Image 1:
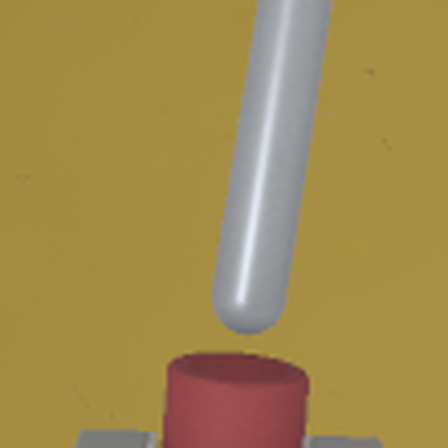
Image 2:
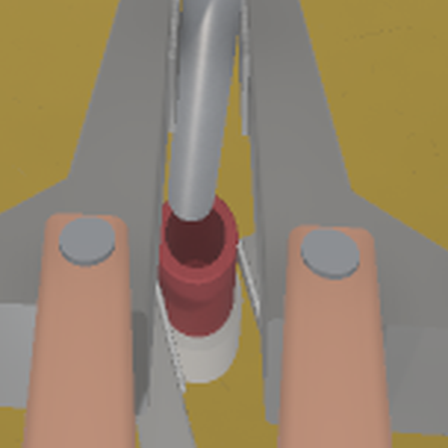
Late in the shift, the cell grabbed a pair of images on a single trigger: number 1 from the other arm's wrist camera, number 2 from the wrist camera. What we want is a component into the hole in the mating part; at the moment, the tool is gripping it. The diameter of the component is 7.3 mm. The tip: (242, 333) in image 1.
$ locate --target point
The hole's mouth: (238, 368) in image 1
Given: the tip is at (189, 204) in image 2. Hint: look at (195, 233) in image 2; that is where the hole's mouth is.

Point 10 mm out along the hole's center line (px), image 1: (246, 261)
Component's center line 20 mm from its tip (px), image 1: (275, 129)
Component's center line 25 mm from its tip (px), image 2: (199, 123)
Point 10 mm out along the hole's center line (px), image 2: (195, 209)
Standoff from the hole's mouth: 2.5 mm
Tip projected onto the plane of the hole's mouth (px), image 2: (190, 210)
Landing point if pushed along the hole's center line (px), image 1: (240, 359)

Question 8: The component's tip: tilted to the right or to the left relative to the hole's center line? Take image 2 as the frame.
Left

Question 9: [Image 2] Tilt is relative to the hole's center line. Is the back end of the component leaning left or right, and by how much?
Right, 3.6°

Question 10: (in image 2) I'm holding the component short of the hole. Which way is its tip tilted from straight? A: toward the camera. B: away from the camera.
A

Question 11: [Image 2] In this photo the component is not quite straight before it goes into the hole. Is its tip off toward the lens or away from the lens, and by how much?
Toward the lens, 4.7°

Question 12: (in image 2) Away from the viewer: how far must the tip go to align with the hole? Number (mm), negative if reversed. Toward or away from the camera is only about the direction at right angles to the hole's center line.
-3.3
